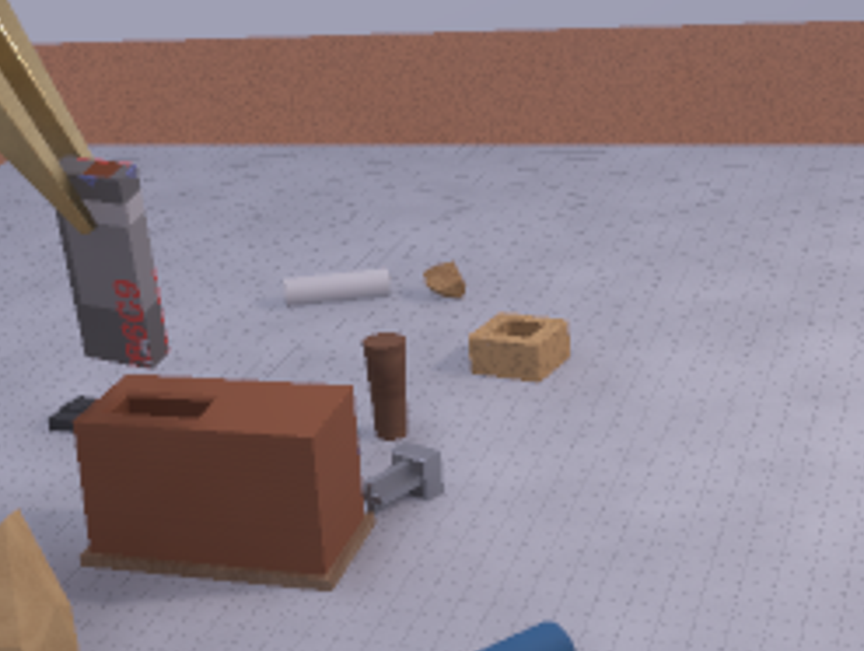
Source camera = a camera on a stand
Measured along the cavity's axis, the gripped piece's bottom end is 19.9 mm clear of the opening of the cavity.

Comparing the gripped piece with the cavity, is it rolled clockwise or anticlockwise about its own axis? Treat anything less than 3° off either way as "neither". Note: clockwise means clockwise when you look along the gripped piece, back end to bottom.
Clockwise

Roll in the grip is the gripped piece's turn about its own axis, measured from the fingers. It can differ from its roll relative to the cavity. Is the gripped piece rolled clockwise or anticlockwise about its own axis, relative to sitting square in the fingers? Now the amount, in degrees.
7° clockwise

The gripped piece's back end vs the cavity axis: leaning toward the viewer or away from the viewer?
Toward

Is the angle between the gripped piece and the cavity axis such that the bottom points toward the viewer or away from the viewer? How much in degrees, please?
13° away

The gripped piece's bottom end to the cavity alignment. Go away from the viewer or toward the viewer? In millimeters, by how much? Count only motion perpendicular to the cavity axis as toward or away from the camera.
Unclear from this view: probably between 9 mm toward and 7 mm away. I'd look again from closer, or from another side.

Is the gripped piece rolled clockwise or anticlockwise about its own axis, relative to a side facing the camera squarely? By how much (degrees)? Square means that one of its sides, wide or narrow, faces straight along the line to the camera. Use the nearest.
36° clockwise

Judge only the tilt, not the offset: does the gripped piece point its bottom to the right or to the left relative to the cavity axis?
Right

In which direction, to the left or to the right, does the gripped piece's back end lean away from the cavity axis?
Left

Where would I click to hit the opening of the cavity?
[160, 404]

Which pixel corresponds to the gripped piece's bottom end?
[127, 355]

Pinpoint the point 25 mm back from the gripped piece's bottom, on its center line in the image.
[117, 301]

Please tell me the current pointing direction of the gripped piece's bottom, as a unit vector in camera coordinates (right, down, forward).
[0.14, 0.86, 0.48]

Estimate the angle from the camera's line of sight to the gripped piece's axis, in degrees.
57

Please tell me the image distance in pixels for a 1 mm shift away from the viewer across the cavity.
1.0

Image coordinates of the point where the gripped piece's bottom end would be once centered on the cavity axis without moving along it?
[154, 356]

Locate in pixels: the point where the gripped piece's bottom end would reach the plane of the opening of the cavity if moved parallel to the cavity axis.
[133, 402]
